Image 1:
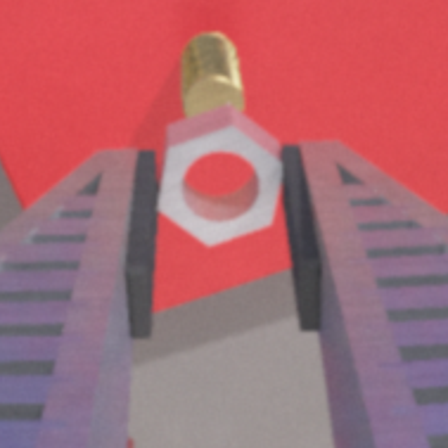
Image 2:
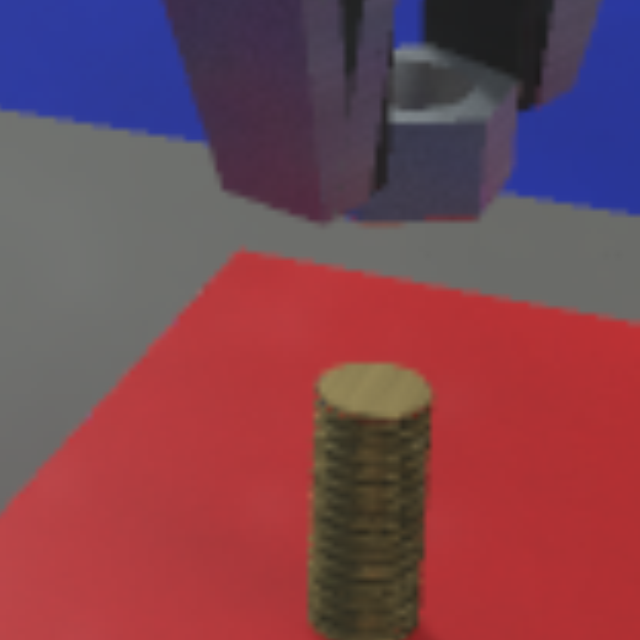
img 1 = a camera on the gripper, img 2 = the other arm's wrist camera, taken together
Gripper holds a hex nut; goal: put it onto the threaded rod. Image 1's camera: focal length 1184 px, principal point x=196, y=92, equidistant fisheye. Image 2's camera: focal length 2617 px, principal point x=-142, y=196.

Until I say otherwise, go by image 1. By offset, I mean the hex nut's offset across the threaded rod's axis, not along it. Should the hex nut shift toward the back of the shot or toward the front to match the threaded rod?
Toward the front
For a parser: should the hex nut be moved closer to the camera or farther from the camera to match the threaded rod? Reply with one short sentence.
It should be moved closer to the camera.
